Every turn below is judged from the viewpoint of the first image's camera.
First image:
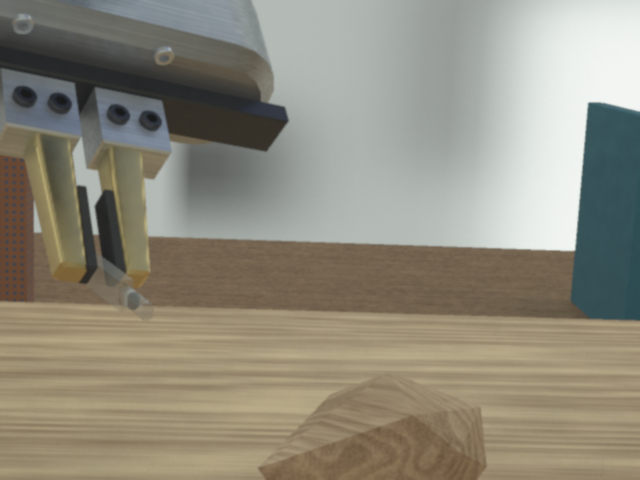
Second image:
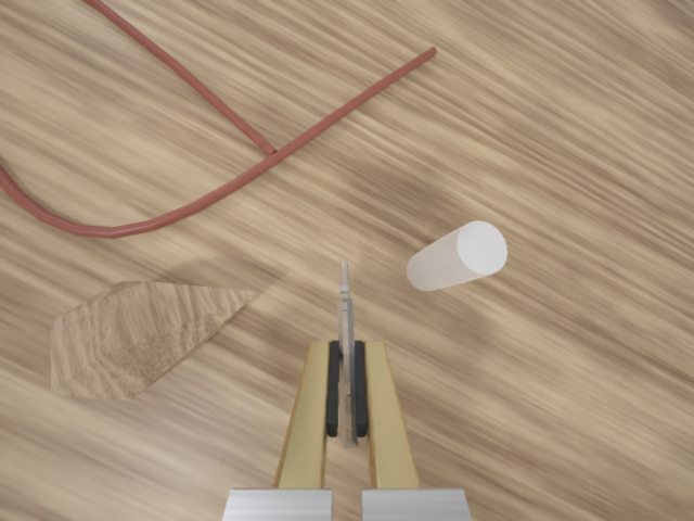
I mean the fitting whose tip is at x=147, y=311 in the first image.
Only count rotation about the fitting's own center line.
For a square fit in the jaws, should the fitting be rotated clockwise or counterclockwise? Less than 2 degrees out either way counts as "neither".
clockwise
